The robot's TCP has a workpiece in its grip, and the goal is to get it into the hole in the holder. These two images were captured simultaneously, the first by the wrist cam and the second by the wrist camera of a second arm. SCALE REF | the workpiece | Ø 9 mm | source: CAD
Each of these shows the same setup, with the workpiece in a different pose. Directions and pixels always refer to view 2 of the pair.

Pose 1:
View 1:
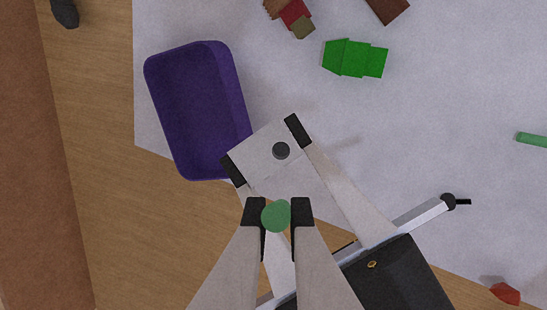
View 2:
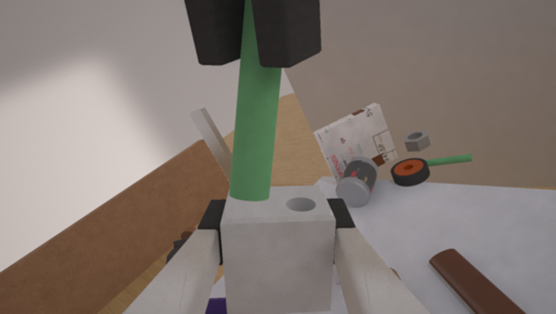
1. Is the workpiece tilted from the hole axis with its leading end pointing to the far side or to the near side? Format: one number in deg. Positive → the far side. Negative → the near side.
-12
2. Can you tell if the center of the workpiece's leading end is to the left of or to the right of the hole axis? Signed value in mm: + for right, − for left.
-13.5
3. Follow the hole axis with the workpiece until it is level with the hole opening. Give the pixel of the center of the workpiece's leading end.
[251, 248]

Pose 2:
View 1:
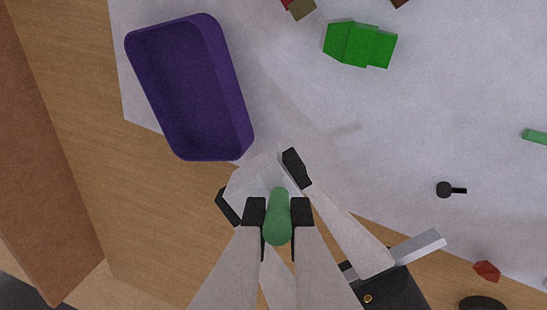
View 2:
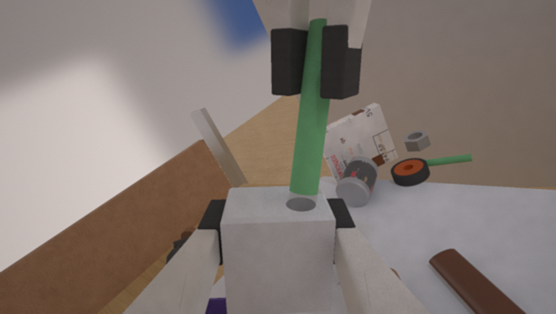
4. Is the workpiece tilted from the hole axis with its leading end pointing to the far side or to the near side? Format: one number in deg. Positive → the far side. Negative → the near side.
-12
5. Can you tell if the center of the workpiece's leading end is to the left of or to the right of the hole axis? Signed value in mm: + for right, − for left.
0.7
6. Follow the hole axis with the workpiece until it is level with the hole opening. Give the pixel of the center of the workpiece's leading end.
[303, 202]

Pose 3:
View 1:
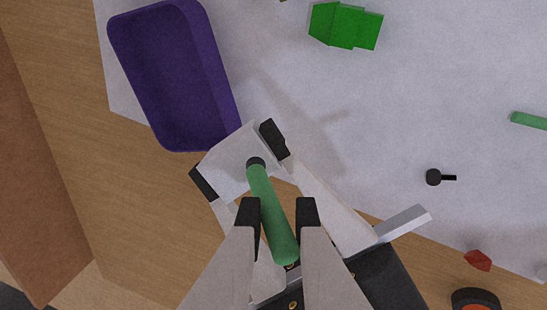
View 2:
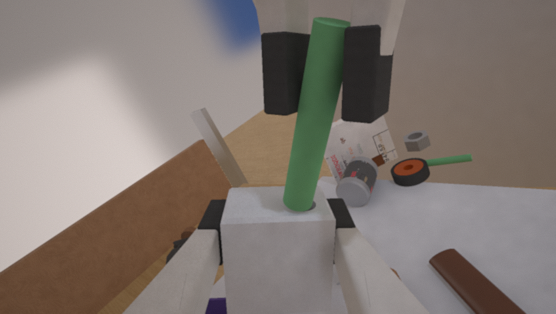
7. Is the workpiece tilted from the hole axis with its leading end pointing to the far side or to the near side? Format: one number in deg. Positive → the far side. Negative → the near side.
16
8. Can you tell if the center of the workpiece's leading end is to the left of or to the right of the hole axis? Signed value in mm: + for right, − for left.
-1.1
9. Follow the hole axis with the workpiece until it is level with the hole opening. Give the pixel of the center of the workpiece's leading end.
[297, 207]
